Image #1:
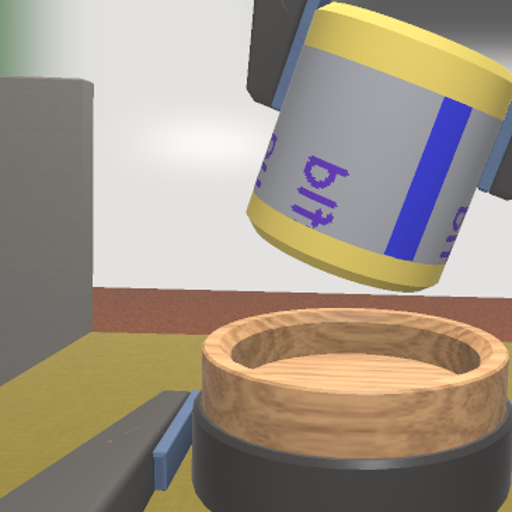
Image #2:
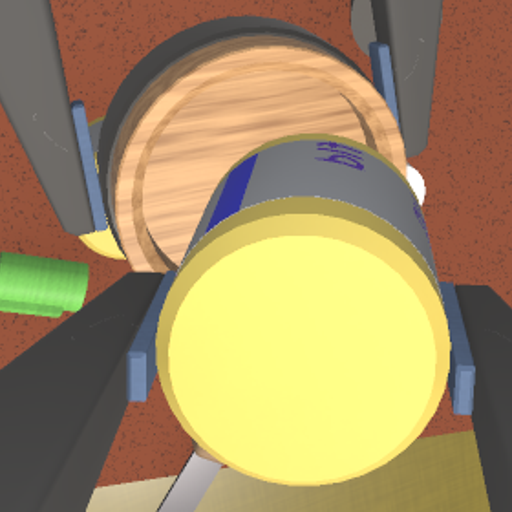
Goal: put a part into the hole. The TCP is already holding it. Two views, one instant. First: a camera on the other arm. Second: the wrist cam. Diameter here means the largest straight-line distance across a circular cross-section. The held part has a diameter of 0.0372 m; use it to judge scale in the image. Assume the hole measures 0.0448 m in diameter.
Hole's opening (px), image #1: (357, 340)
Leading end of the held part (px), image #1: (340, 252)
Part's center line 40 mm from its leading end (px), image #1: (419, 42)
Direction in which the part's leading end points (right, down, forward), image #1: [-0.35, 0.92, 0.16]
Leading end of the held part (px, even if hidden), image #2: (314, 236)
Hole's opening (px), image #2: (269, 193)
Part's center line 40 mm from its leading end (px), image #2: (302, 359)
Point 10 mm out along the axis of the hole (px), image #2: (283, 213)
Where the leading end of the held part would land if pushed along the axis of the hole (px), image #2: (290, 203)
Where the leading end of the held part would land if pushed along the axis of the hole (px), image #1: (338, 335)

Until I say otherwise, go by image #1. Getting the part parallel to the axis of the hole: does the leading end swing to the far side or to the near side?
Near side

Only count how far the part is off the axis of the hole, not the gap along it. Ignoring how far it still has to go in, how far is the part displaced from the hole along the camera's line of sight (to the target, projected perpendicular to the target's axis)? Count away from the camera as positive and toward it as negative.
+3 mm

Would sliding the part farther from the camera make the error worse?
Yes

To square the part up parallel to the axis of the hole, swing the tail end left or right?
Left

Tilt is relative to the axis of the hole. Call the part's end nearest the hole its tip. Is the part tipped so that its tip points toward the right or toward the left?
Its tip points toward the left.
